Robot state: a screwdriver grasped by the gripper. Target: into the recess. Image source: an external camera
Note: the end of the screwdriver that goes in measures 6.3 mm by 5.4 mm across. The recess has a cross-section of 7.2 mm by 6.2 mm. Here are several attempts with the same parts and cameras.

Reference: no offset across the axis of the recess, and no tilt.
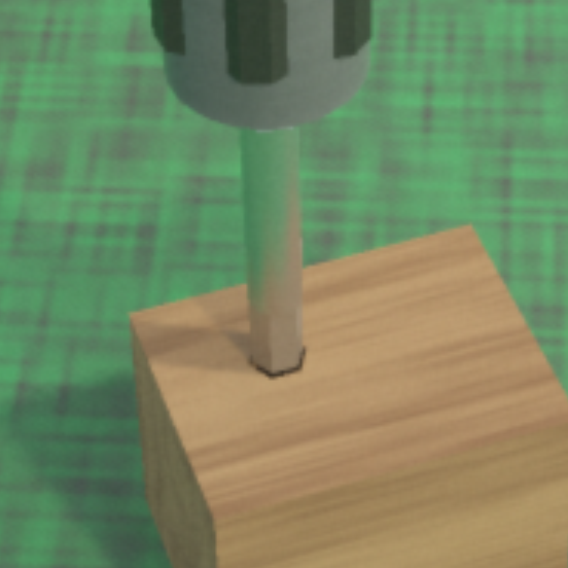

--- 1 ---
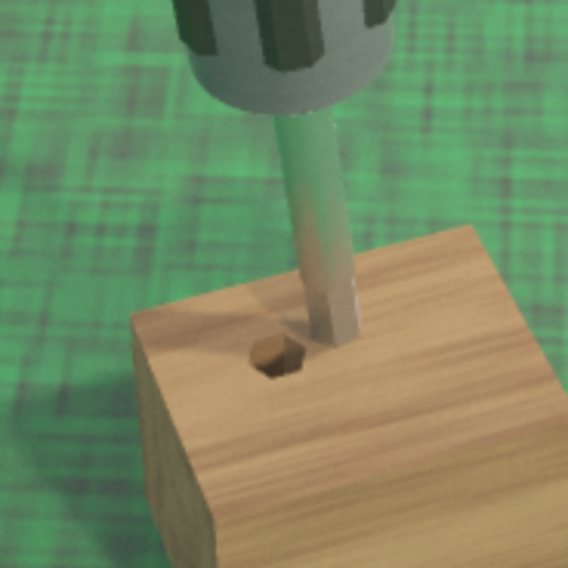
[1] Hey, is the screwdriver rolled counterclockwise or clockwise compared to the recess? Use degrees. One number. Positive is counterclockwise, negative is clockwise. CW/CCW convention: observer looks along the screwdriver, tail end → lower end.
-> 10
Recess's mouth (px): [277, 356]
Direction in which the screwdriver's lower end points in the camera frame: [0.16, 0.67, 0.73]

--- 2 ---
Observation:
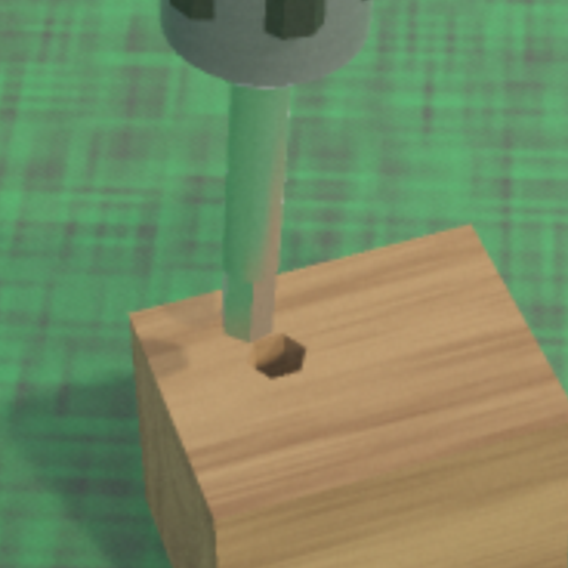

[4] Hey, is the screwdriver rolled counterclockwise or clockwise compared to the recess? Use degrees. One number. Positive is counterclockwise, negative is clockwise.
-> 18
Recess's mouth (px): [277, 356]
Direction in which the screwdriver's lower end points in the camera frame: [-0.01, 0.70, 0.71]

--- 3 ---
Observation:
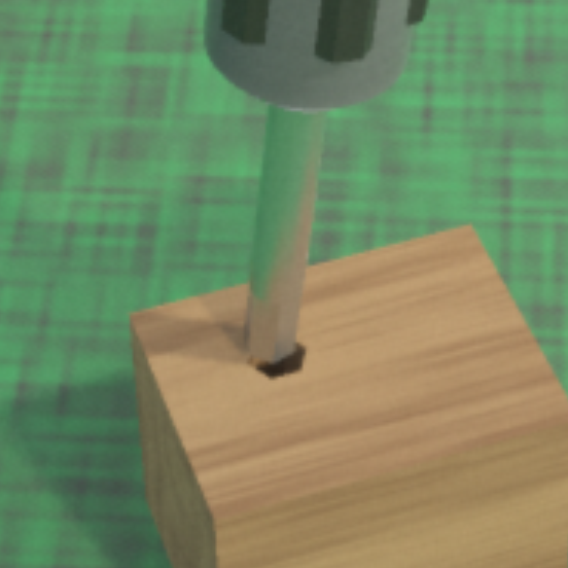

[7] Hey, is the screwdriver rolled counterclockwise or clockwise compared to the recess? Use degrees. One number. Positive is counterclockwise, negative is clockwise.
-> 20
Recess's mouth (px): [277, 356]
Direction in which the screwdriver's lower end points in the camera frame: [-0.05, 0.71, 0.70]

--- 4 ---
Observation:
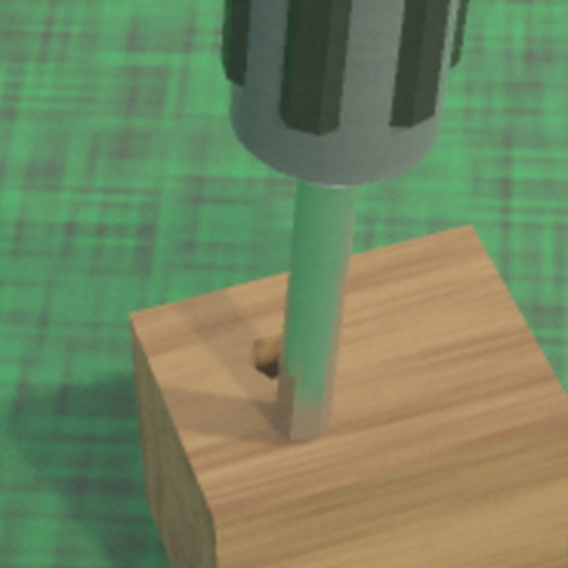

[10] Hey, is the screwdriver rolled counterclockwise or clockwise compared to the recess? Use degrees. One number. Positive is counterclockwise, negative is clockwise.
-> -15
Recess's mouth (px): [277, 356]
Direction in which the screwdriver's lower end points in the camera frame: [-0.03, 0.73, 0.69]

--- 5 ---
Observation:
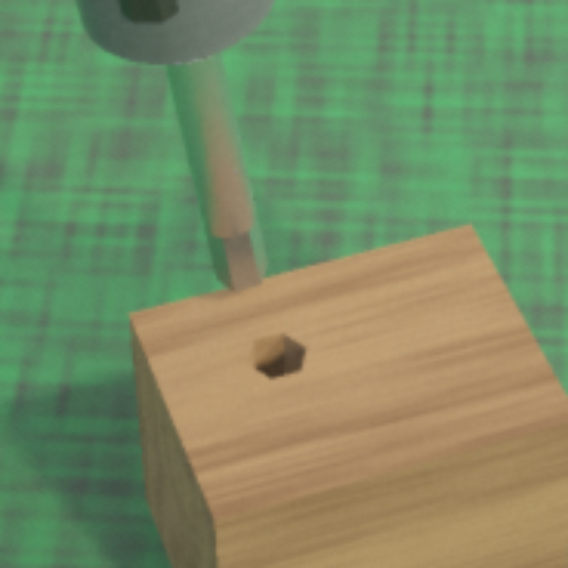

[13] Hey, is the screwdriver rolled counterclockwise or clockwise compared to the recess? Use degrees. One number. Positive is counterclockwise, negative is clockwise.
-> -4
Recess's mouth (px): [277, 356]
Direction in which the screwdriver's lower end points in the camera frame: [0.18, 0.66, 0.73]

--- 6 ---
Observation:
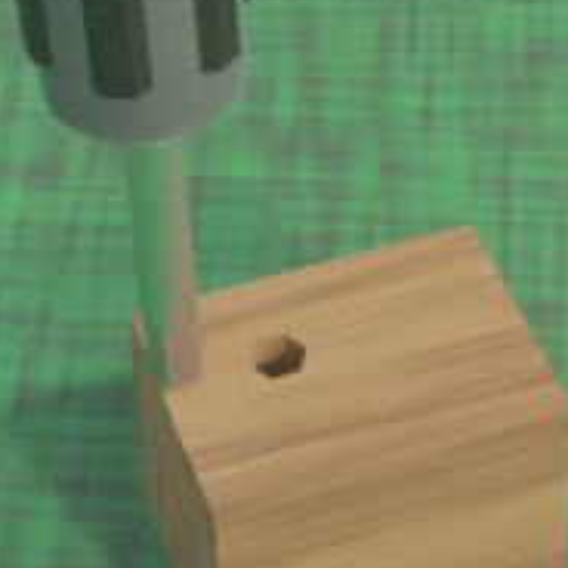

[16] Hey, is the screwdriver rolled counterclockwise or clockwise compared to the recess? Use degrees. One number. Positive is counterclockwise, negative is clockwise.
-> -3
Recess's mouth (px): [277, 356]
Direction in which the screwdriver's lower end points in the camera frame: [0.09, 0.70, 0.71]

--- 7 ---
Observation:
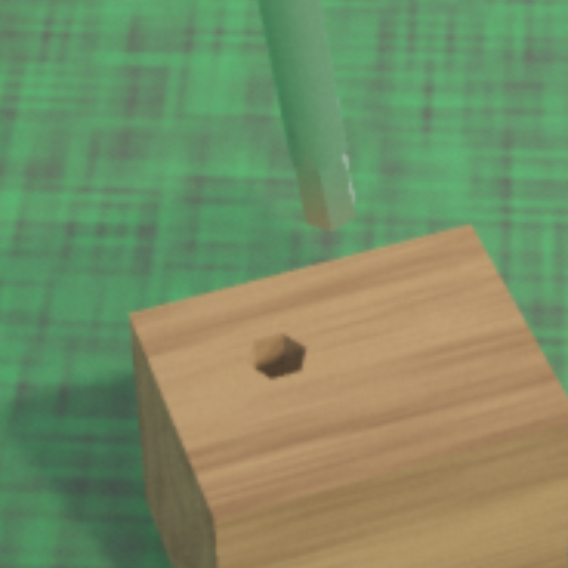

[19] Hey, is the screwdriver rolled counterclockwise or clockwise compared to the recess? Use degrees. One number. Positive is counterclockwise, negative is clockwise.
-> 13
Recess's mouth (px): [277, 356]
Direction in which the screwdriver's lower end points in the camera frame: [0.19, 0.67, 0.72]
